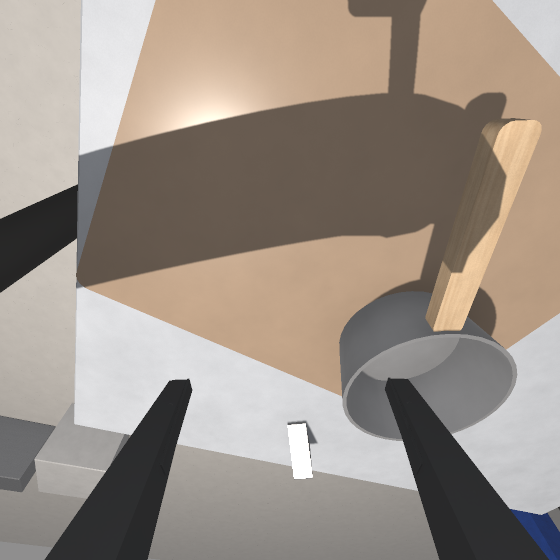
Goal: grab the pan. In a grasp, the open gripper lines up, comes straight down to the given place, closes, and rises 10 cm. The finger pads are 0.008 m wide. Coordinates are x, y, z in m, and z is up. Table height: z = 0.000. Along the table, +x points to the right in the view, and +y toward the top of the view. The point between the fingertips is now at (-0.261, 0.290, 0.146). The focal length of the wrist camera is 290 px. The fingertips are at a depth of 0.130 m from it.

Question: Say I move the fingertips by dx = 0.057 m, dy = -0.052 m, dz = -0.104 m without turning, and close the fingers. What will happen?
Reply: A finger hits the pan on the way in.

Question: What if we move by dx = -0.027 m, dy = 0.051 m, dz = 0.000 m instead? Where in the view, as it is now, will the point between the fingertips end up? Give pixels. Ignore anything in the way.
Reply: (213, 288)

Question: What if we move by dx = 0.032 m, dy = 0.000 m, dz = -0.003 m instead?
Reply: (359, 377)
